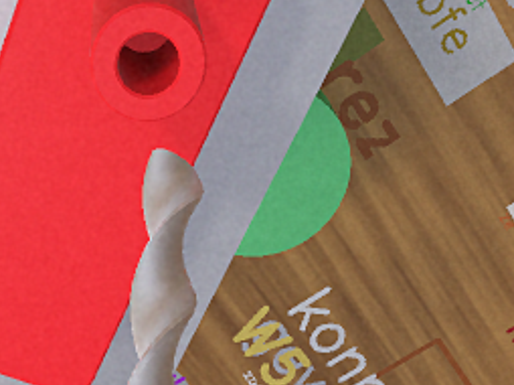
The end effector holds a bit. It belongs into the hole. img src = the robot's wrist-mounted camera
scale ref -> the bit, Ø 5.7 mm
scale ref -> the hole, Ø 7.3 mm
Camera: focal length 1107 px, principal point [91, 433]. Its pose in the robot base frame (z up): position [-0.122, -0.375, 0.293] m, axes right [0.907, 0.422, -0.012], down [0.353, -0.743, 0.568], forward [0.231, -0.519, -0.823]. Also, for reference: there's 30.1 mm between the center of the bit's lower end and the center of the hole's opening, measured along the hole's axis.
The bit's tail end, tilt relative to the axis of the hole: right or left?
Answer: left
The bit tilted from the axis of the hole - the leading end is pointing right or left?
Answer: right
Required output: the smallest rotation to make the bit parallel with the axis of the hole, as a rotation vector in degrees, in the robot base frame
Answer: [-18, -3, 0]
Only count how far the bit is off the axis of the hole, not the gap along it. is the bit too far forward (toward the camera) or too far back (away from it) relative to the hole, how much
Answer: too far back, 1 mm
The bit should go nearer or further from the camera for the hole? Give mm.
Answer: Nearer, 1 mm.
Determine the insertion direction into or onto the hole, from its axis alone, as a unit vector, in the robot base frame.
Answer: [0.00, 0.00, -1.00]
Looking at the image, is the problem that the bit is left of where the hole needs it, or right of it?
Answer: It's right of it.
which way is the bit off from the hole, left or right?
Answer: right
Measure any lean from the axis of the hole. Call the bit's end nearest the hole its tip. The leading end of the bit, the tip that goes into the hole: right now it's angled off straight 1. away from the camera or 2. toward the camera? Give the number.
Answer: 2
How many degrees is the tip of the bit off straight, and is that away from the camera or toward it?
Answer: 17°, toward the camera
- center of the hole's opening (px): [148, 65]
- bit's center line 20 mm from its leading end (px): [161, 321]
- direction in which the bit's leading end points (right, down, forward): [0.10, -0.79, 0.61]
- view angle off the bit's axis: 39°
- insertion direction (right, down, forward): [0.01, -0.57, 0.82]
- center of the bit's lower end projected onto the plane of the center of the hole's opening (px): [162, 72]
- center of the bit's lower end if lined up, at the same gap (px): [158, 159]
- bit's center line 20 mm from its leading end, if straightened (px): [188, 260]
